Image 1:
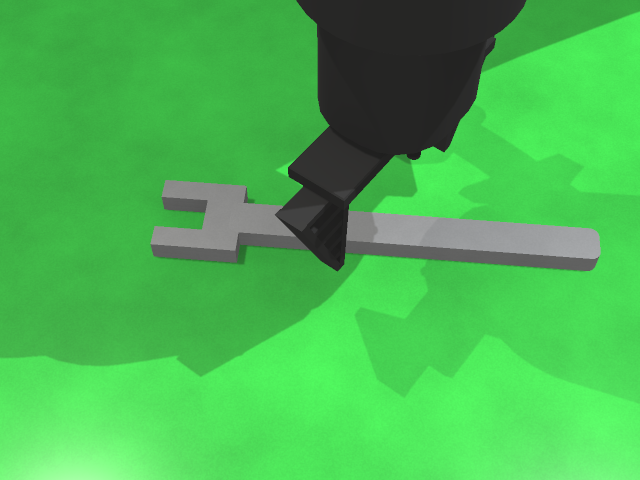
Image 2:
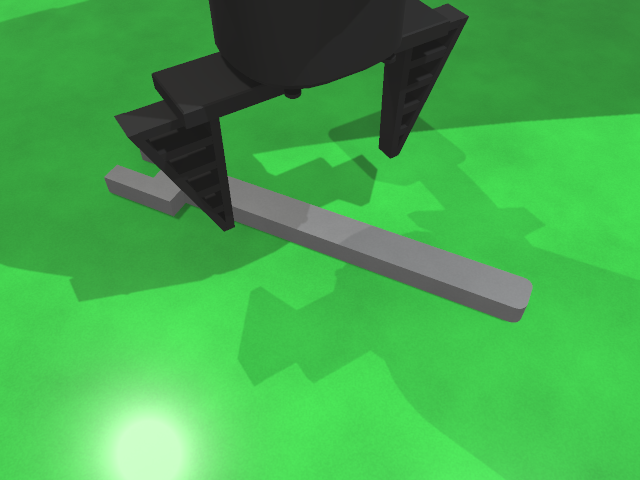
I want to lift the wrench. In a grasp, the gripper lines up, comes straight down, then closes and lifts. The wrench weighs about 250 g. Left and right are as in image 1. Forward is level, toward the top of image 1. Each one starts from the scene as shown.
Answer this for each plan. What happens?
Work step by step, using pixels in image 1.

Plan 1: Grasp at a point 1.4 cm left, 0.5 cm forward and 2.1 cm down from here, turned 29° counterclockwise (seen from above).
Open fingertips: [339, 292] and [361, 159]
Their height above the table: 1.1 cm
Way in: clear.
Between the pads: nothing. They close 0.2 cm short of it.
Answer: The fingers miss it, and close on air.

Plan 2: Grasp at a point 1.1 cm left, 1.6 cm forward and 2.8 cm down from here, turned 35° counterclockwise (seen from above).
Open fingertips: [355, 279] and [358, 149]
Their height above the table: 0.5 cm
Way in: clear.
The fingers overlap it by 0.5 cm from their tips.
Width at the pads: 1.5 cm
Once gripped, the pads press on it head-on.
Weight: about 250 g
Center of mass: [355, 232], 0.1 cm horizontally from the middle of where it's gripped
The pads can hold that.
Answer: It's held firmly, and lifts cleanly.
